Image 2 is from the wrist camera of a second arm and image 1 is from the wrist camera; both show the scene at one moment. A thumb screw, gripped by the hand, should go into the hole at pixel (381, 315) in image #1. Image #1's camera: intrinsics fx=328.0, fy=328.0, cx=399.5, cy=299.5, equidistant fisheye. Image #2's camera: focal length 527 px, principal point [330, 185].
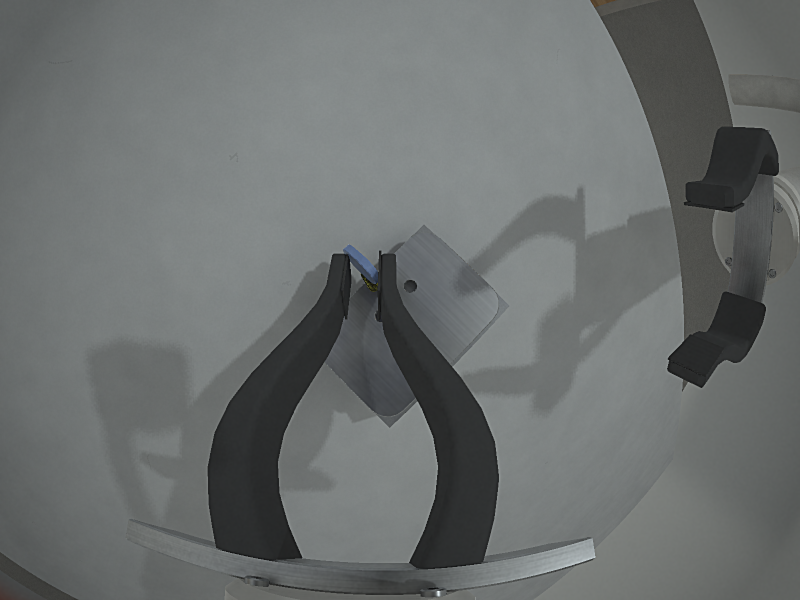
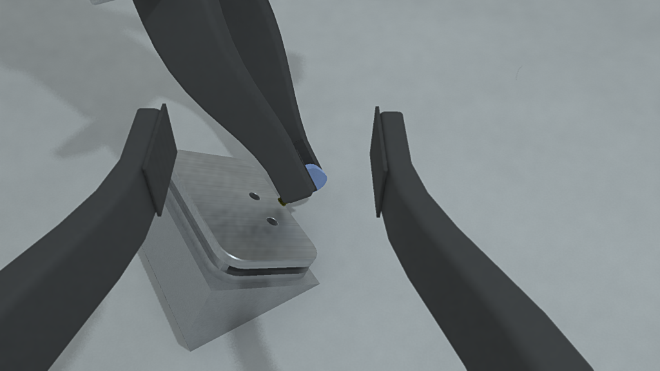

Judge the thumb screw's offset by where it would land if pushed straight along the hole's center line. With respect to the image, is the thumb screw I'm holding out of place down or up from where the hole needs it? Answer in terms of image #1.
up
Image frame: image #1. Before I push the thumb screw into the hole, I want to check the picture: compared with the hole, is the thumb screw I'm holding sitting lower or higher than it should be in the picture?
higher
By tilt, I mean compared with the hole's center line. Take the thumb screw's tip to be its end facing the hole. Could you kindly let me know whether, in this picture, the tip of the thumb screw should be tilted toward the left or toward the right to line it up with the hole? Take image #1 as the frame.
The tip should be tilted toward the left.
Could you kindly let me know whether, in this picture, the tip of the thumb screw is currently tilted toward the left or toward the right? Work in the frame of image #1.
The tip is tilted toward the right.
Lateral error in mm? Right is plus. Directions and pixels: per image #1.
-3 mm
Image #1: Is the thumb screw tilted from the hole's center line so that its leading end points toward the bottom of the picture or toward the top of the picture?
Down
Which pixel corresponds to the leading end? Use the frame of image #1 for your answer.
[374, 286]
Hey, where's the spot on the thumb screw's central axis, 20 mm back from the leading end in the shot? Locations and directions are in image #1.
[359, 260]
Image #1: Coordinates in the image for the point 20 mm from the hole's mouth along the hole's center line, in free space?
[374, 311]
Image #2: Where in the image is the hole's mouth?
[254, 196]
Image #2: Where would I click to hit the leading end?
[280, 202]
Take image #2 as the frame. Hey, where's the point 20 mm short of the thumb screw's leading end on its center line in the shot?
[313, 175]
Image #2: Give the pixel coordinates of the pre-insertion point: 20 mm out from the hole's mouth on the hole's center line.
[274, 161]
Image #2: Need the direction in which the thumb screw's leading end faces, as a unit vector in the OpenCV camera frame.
[-0.76, 0.62, 0.18]
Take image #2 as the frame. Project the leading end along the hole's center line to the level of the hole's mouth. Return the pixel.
[278, 206]
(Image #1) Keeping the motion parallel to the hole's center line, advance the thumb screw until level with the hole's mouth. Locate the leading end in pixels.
[375, 287]
